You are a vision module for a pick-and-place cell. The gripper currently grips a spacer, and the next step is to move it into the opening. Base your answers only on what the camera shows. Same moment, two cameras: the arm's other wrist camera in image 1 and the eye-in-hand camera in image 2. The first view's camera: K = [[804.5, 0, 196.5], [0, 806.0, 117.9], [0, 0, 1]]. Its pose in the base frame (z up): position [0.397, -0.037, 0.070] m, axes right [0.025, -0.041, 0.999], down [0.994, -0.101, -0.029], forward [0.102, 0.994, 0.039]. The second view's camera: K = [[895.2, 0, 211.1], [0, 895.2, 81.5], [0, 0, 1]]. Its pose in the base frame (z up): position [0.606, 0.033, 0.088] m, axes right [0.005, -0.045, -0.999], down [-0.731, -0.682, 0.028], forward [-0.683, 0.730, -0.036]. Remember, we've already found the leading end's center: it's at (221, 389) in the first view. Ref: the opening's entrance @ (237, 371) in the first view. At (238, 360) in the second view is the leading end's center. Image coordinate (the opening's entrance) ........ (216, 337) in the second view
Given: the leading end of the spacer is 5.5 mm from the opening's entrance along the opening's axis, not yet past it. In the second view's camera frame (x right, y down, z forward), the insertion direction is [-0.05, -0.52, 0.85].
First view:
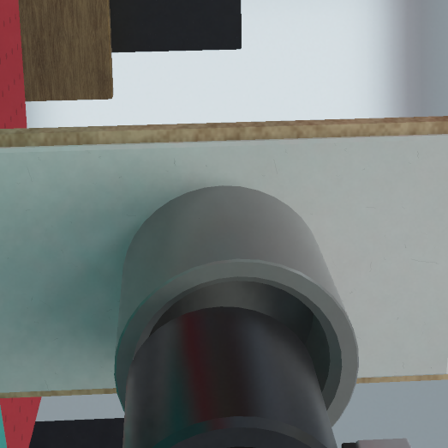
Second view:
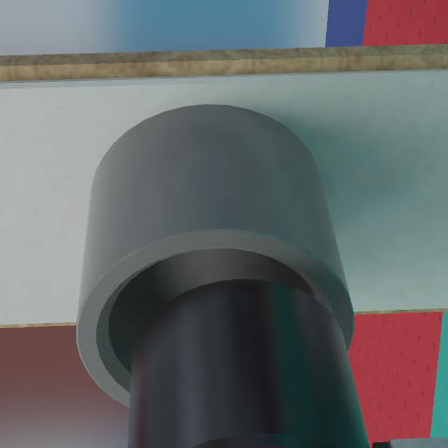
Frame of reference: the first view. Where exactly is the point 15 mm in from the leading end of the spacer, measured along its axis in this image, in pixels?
(227, 444)
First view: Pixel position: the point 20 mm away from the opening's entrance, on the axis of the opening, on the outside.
(248, 438)
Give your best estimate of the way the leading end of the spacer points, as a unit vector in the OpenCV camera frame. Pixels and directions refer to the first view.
[-0.05, -0.33, 0.94]
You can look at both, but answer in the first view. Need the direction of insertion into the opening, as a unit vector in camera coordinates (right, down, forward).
[-0.05, -0.30, 0.95]
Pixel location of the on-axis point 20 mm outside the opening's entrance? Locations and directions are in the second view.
(222, 433)
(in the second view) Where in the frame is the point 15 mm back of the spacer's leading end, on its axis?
(245, 433)
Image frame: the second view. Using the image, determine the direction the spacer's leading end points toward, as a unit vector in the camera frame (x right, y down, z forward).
[-0.05, -0.49, 0.87]
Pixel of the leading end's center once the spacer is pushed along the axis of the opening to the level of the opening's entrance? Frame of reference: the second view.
(236, 336)
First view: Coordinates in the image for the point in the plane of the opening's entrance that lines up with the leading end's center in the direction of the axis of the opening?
(219, 372)
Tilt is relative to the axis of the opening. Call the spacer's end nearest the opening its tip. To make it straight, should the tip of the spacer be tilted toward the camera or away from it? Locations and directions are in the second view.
The tip should be tilted 2.1° toward the camera.
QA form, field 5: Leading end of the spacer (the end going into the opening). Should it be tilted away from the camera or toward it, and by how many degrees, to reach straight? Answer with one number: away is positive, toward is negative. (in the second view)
-2.1°
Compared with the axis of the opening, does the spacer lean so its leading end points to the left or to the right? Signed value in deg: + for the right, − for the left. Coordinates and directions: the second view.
-0.1
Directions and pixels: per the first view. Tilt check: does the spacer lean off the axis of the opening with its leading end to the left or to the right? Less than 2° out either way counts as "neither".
neither
